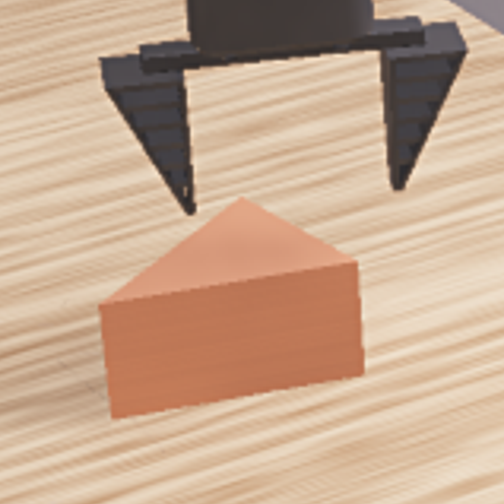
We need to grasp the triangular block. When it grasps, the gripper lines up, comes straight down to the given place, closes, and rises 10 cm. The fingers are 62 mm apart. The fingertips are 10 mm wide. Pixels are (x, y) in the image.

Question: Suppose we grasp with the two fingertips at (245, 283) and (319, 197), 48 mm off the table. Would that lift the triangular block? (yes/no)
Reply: no
